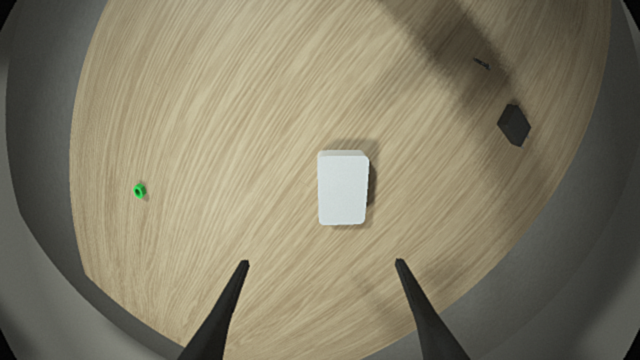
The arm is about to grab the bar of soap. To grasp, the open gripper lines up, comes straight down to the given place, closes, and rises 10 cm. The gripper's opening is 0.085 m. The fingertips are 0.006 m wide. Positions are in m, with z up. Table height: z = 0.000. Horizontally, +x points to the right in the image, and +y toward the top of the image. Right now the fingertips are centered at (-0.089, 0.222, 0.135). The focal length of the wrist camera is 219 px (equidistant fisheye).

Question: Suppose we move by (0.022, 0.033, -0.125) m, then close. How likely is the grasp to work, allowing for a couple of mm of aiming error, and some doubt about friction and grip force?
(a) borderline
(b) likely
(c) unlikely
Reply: c
